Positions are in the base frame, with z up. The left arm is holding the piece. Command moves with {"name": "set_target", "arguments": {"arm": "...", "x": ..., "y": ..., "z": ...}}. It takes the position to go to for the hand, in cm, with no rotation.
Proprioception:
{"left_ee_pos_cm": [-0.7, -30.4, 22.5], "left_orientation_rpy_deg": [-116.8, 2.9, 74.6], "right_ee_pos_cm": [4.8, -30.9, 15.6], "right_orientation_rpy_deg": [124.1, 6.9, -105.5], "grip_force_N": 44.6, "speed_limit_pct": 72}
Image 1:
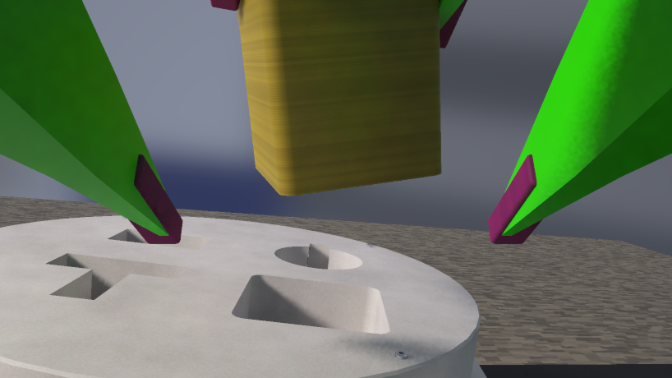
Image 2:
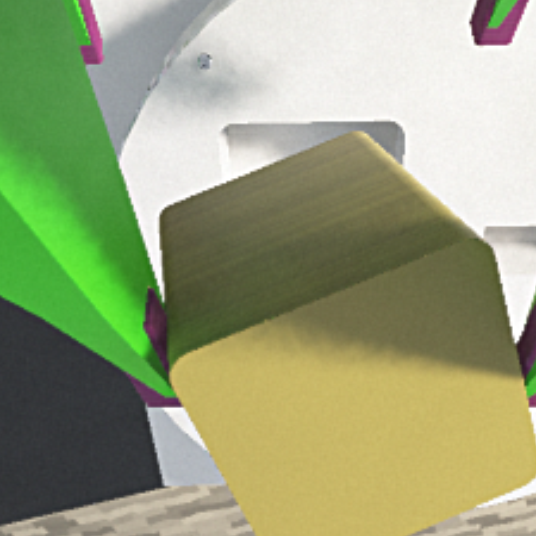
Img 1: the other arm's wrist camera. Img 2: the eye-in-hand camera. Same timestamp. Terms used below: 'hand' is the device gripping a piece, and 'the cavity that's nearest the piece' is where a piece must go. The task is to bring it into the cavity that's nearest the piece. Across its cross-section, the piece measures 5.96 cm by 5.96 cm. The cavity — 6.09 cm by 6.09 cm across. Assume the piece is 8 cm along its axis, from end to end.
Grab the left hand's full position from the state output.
[-0.7, -30.4, 22.5]
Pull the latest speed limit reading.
72%
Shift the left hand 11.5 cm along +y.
{"name": "set_target", "arguments": {"arm": "left", "x": -0.7, "y": -18.9, "z": 22.5}}
